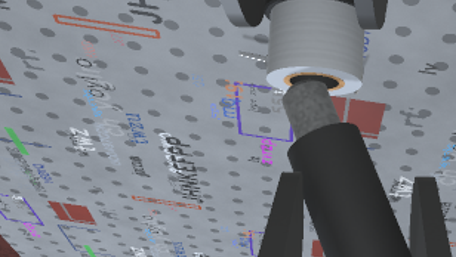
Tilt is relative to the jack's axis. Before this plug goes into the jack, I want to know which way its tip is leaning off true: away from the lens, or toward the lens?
Away from the lens

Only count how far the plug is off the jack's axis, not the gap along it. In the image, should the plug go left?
No

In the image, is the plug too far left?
Yes

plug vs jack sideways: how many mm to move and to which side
2.6 mm, right

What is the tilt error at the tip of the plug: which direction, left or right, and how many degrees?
Left, 22°

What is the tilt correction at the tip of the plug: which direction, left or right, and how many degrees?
Right, 22°

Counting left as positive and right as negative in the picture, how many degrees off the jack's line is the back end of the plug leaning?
-22°
